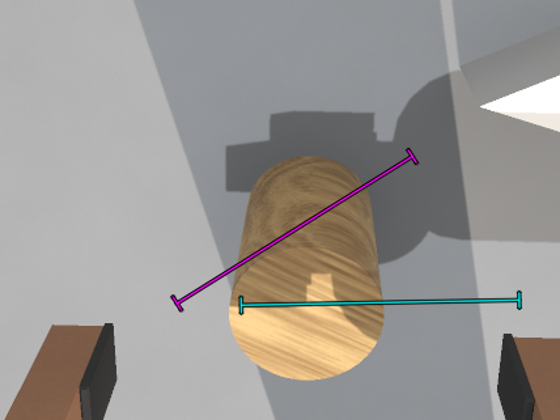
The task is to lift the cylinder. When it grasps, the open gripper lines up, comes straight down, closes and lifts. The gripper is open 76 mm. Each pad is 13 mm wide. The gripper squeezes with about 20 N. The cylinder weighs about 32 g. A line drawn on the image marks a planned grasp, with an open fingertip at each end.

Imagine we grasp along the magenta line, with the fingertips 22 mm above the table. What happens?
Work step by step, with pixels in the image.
Open fingertips: [177, 303] and [412, 156]
Way in: clear.
The fingers overlap it by 30 mm from their tips.
Width at the pads: 35 mm
Once gripped, the pads press on it about 5° from head-on.
Weight: about 32 g
Center of mass: [307, 259], 7 mm horizontally from the middle of where it's gripped
The pads can hold that.
Answer: It's held firmly, and lifts cleanly.
